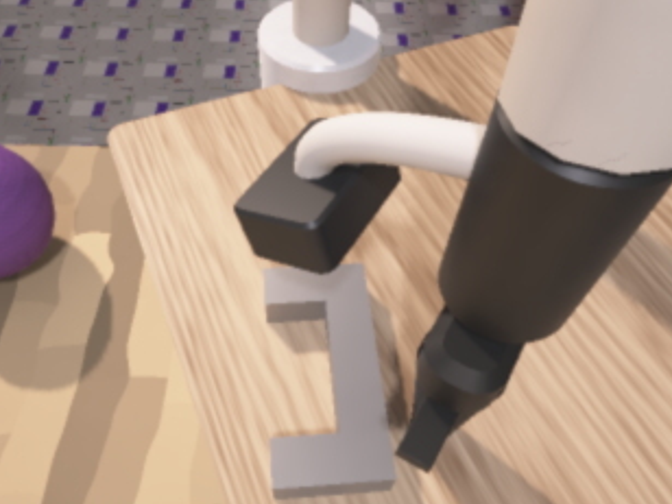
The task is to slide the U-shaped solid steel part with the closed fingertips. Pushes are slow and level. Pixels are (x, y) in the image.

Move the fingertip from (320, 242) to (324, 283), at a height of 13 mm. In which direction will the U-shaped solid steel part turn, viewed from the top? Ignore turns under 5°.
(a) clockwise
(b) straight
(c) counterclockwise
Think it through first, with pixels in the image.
In the image, it goes mostly down.
The center of mass is at (334, 370).
The push's line passes through the center of mass.
Pushing down, through the center of mass, slides it with almost no turn.
Answer: b
